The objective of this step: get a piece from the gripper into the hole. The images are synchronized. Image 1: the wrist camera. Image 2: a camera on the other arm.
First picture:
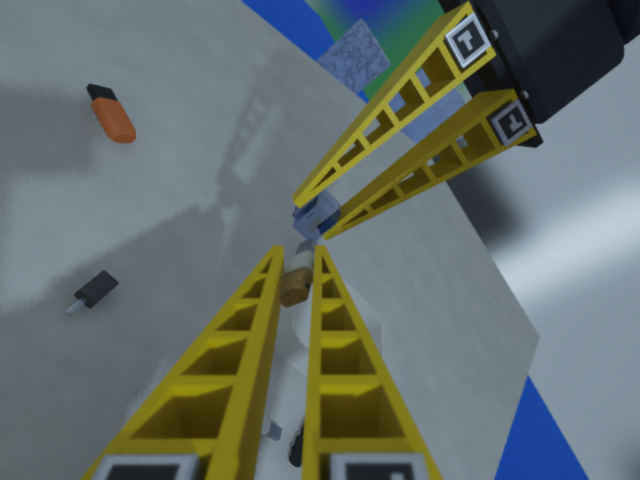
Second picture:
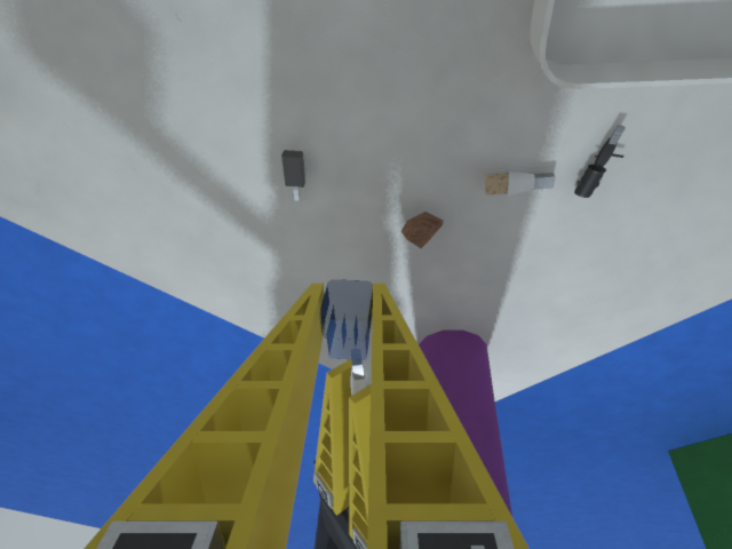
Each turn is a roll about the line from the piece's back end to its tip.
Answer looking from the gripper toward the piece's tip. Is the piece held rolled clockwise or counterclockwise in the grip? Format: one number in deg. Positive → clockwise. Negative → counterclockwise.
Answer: -31

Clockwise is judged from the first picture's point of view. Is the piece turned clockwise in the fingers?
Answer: no

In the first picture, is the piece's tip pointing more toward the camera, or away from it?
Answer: away

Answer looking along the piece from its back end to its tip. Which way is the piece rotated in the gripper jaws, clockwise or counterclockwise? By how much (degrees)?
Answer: counterclockwise, 31°
